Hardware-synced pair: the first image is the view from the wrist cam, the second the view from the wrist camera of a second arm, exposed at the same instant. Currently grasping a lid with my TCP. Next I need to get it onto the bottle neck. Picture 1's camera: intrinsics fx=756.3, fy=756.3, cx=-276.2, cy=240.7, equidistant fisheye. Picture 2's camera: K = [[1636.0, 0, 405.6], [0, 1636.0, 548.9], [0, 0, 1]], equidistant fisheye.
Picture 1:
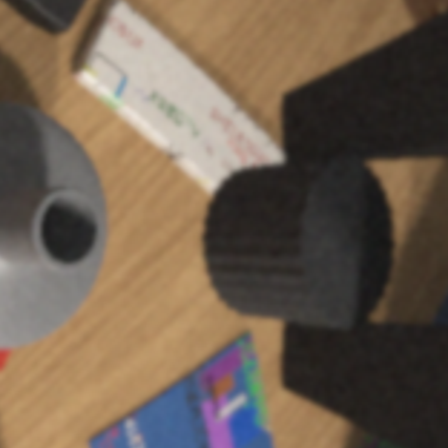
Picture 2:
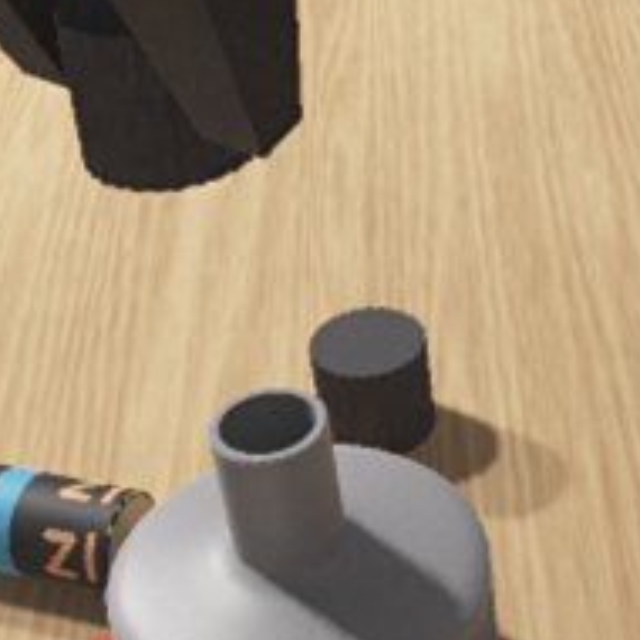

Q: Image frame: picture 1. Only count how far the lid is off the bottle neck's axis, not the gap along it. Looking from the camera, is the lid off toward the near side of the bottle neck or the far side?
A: Far side
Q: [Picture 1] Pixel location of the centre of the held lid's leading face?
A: [253, 241]
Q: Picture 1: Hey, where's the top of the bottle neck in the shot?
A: [69, 229]
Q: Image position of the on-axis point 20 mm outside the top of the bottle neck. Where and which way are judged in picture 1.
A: [150, 234]
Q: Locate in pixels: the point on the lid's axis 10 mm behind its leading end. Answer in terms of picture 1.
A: [317, 241]
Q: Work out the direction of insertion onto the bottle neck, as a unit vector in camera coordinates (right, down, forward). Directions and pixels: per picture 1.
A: [-0.10, -0.04, 0.99]
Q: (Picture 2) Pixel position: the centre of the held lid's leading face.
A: [174, 144]
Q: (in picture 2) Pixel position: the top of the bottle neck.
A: [267, 422]
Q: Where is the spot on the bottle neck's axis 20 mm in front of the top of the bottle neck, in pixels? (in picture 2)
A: [235, 257]
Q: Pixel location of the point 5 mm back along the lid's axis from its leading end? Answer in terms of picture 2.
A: [166, 94]
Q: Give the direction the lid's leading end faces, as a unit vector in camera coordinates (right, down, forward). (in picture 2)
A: [0.06, 0.72, 0.70]
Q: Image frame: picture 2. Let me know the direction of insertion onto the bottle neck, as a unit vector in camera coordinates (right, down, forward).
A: [0.10, 0.73, 0.68]
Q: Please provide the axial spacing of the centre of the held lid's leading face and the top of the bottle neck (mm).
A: 34 mm
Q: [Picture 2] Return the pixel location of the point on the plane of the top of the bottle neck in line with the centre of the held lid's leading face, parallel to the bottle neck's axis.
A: [236, 444]
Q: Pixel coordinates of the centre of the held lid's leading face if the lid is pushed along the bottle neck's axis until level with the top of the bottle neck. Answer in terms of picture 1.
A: [92, 231]
